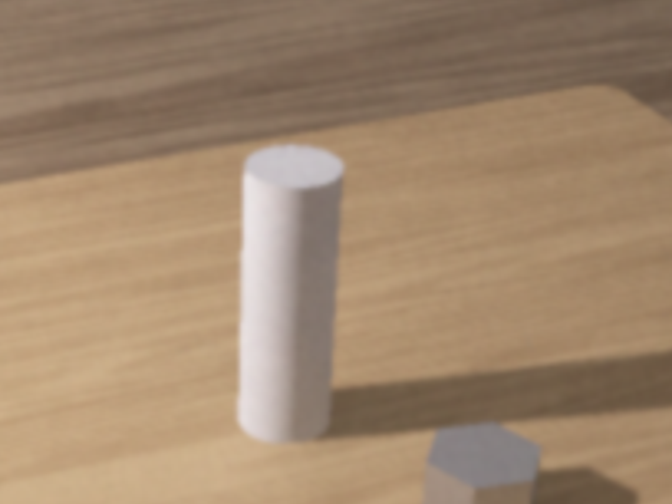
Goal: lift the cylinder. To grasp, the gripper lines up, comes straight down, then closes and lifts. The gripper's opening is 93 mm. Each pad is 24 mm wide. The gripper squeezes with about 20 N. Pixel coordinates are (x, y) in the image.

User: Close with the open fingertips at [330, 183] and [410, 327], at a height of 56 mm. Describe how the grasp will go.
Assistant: It slips out as the fingers close.
